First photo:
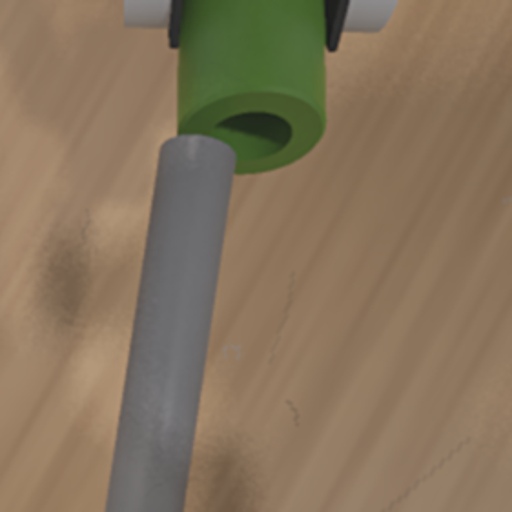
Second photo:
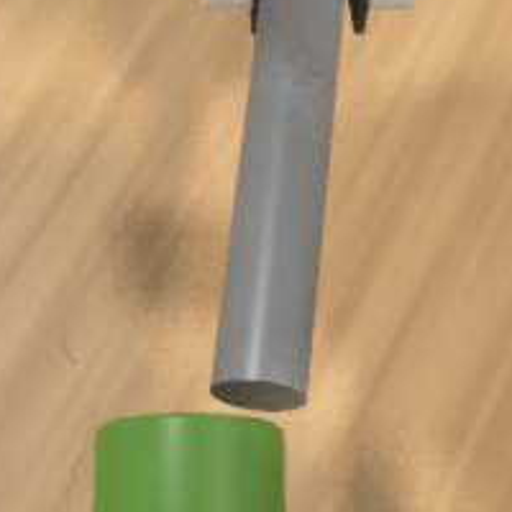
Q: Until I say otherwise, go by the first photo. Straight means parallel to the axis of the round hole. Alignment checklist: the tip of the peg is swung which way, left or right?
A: right
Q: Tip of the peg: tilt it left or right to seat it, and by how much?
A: Left by 8.1°
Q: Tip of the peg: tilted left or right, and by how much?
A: Right by 8.1°
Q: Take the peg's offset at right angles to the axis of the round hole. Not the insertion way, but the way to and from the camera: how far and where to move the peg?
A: 2 mm farther from the camera
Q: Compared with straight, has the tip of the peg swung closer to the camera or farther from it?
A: closer
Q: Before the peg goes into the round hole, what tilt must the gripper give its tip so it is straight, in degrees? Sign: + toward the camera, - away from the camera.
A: -4.4°
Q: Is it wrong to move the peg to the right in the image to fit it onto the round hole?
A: No
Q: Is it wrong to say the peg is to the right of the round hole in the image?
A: Yes
